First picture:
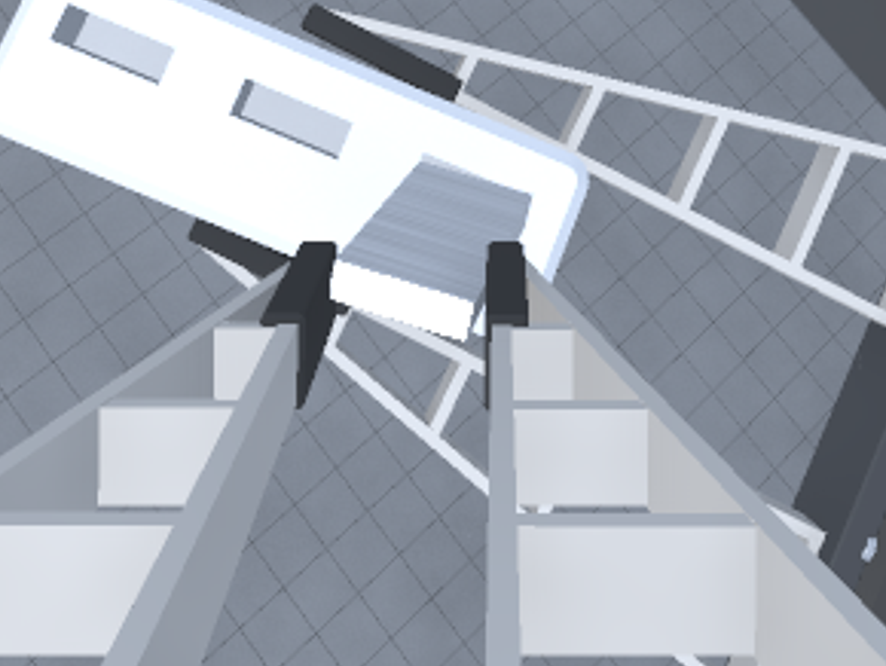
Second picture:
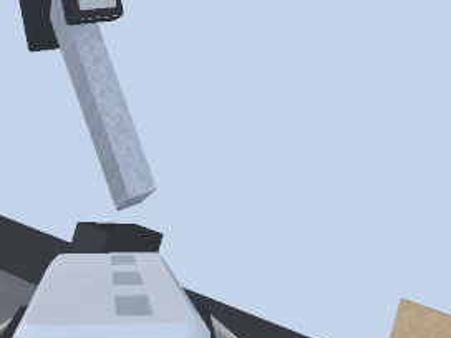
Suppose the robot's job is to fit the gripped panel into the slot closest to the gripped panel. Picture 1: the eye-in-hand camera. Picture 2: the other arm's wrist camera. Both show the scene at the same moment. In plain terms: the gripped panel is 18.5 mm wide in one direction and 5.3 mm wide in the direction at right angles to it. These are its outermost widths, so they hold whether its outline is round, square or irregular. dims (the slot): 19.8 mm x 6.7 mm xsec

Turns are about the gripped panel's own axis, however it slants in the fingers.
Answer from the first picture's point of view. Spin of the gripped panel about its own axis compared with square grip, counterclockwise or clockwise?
Clockwise
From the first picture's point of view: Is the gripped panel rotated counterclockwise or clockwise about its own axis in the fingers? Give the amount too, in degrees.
Clockwise, 13°
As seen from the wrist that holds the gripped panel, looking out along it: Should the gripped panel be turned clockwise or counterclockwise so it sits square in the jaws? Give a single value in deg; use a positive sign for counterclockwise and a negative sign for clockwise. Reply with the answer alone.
13
